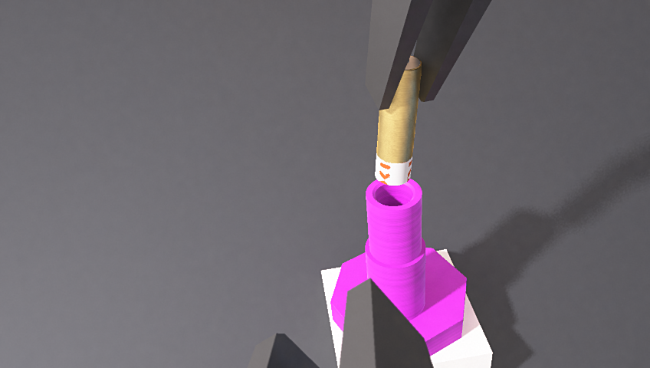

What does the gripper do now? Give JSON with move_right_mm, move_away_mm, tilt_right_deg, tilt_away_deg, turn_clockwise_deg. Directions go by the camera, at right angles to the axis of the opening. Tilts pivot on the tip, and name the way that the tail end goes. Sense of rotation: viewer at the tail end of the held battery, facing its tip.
{"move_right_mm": 0.3, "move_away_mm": 10.9, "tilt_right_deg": -5, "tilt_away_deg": -2, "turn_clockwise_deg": 0}
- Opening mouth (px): [393, 192]
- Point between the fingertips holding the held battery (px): [398, 95]
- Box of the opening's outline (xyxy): [374, 181, 412, 204]
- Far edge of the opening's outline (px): [393, 180]
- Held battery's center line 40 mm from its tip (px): [400, 87]
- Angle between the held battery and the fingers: 19°
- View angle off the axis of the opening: 51°
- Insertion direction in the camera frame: [0.10, 0.78, 0.61]
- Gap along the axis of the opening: 17.3 mm
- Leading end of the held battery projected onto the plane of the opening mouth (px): [393, 208]
